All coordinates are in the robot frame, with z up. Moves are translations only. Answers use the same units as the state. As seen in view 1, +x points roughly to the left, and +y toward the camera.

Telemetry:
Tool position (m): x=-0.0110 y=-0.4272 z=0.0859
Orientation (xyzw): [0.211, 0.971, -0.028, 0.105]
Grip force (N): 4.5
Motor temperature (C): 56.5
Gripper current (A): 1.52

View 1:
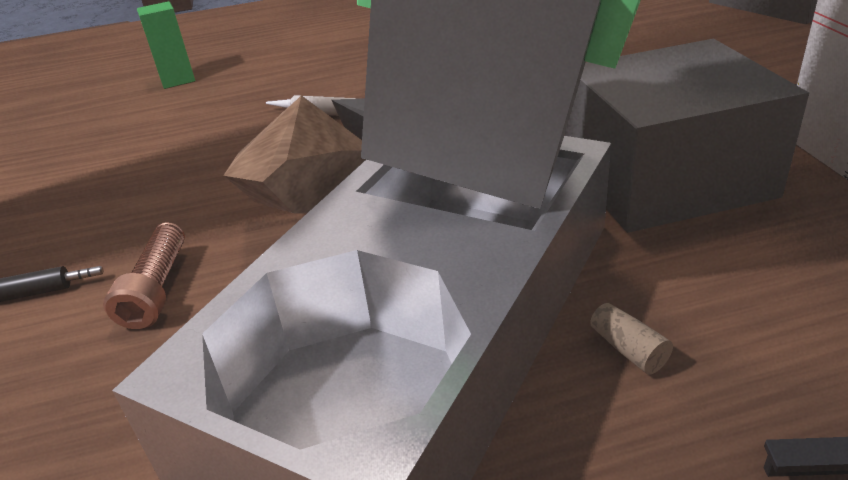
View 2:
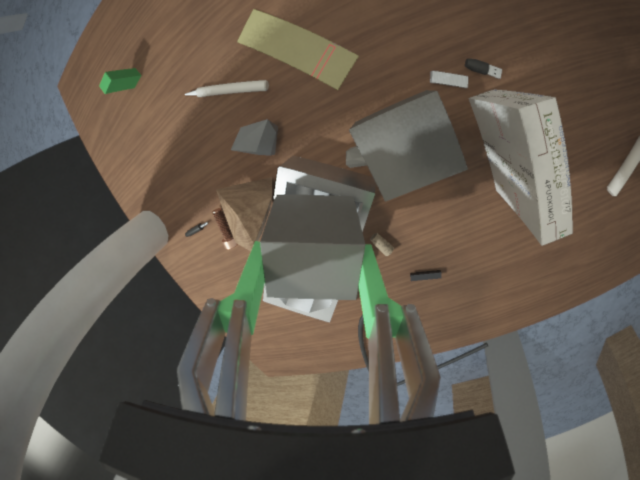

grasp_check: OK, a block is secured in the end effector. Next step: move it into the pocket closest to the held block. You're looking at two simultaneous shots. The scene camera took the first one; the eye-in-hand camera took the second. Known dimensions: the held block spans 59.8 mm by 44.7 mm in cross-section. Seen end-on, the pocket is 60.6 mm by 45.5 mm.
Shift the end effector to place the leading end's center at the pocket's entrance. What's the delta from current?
x=-0.0009 y=0.0022 z=-0.0080
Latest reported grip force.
4.5 N
